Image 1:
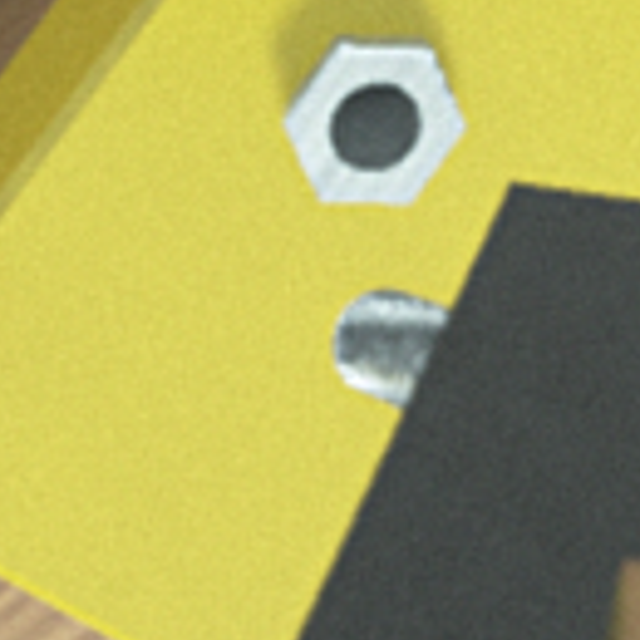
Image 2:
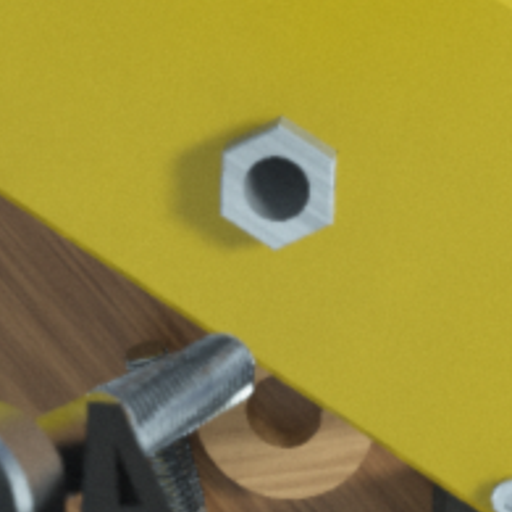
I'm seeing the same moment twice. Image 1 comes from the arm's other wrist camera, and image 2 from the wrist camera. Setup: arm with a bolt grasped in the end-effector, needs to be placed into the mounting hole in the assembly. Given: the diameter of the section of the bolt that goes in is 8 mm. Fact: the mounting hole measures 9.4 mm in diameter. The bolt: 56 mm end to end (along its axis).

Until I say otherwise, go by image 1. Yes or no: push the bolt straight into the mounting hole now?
No. Tilt the bolt's back end 15° left and 14° away from the camera, pivoting on its tip. Shift the bolt 3 mm right and 1 mm away from the camera. Then guide it straight in.
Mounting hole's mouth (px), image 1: (375, 127)
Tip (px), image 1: (379, 338)
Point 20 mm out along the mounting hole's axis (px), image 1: (388, 202)
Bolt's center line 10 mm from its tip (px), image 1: (415, 354)
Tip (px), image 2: (225, 368)
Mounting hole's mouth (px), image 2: (276, 189)
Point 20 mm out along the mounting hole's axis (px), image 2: (259, 244)
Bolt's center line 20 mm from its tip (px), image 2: (143, 411)
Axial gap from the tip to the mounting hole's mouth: 49 mm
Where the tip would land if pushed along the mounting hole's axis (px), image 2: (274, 207)
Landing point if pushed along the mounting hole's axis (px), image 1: (348, 125)
